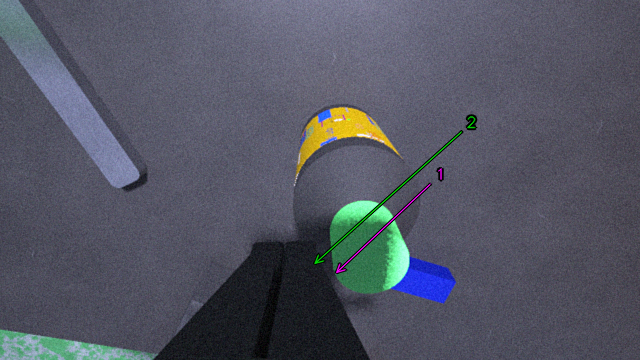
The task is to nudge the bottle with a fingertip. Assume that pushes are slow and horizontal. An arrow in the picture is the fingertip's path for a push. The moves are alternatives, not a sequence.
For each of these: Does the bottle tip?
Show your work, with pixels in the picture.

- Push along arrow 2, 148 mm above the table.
Center of mass: (348, 174)
Path: (461, 131) to (315, 263)
The push is 148 mm up, and the edge of the base is 31 mm past the center of mass.
Tipping takes table friction over about 0.2, and most tables have more.
Answer: Yes.

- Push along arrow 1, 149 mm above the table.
Center of mass: (348, 174)
Path: (430, 184) to (336, 272)
The push is 149 mm up, and the edge of the base is 31 mm past the center of mass.
Tipping takes table friction over about 0.2, and most tables have more.
Answer: Yes.
